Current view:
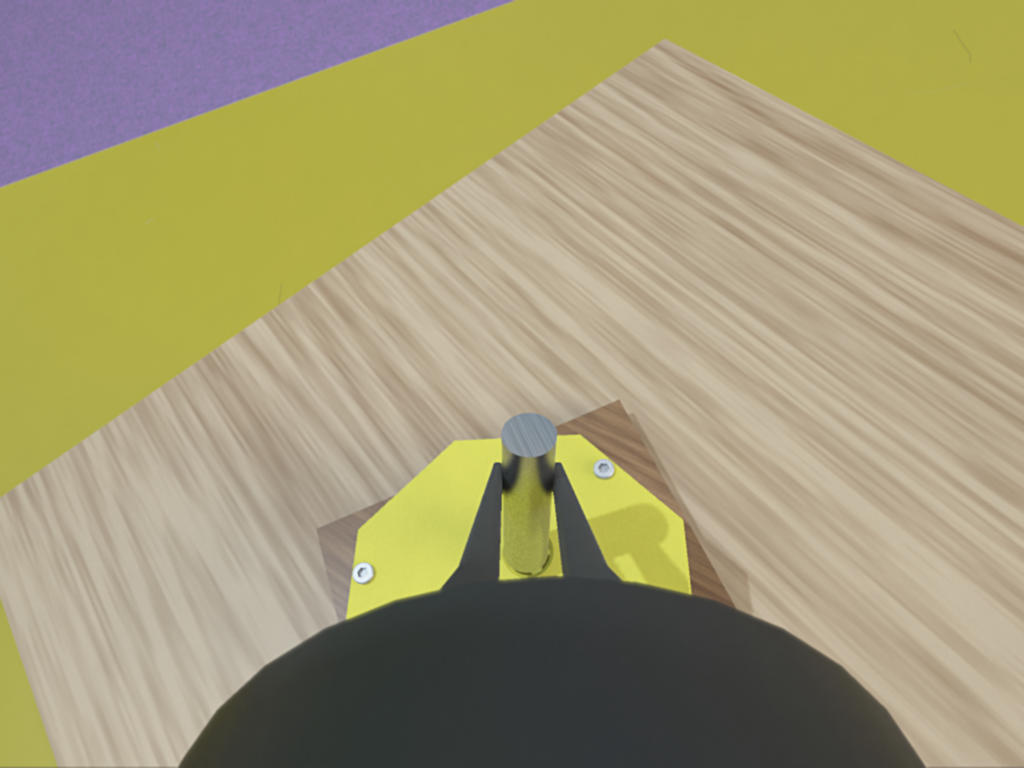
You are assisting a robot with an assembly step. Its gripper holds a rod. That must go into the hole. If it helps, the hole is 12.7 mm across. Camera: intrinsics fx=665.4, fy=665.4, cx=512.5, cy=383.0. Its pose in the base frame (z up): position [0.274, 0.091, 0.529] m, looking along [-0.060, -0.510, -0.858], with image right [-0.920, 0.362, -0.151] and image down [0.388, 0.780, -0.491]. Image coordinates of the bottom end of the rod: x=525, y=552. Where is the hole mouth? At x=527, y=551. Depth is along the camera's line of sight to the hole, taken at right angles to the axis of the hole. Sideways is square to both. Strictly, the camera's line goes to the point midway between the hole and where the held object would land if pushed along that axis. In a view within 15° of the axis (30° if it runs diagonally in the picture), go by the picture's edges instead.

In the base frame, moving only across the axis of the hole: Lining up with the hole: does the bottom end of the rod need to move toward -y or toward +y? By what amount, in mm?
1.4 mm -y

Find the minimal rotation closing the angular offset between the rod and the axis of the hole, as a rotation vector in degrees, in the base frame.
[-9, 13, 0]

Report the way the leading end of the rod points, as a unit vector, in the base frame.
[0.22, 0.15, -0.97]

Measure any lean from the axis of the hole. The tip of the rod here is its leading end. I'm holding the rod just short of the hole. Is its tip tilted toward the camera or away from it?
Toward the camera.

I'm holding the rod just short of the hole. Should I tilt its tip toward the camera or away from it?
Away from the camera.

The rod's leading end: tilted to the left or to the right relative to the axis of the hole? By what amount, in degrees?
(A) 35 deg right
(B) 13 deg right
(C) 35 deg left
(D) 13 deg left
D

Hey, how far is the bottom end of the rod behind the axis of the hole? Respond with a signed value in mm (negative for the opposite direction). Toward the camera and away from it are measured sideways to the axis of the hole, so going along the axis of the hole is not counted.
-1.4

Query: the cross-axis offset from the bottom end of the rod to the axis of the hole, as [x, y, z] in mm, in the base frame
[-0.5, -1.4, 0.0]

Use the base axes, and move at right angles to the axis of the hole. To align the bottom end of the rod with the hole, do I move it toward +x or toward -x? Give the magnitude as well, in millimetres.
0.5 mm -x
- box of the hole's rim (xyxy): [506, 530, 549, 574]
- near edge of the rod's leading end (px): x=535, y=570
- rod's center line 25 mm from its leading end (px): x=527, y=504
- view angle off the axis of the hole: 17 deg
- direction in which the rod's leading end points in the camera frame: [0.00, 0.67, 0.74]
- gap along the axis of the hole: 5.1 mm
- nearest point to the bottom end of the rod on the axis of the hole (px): x=525, y=546
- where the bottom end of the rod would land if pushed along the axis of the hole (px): x=528, y=557
